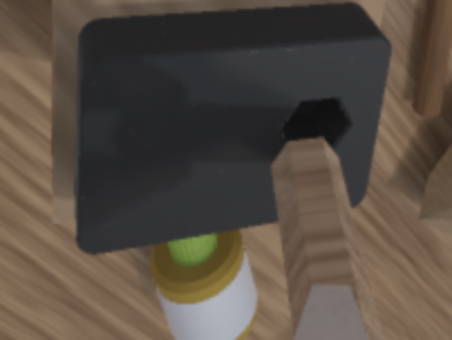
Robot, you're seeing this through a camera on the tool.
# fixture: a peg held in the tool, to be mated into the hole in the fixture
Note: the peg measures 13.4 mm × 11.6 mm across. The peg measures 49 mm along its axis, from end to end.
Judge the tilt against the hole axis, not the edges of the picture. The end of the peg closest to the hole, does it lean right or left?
It leans right.
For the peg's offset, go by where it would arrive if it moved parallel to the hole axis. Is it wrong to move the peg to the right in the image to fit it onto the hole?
No
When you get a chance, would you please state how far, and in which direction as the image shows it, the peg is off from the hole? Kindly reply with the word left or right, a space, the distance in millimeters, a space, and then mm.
left 4.7 mm
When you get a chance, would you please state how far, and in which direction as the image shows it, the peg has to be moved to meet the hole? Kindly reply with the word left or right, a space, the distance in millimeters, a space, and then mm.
right 4.7 mm
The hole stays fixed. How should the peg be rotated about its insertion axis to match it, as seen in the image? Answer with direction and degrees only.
clockwise 8 degrees
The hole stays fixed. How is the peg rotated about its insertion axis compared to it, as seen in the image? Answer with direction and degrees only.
counterclockwise 8 degrees
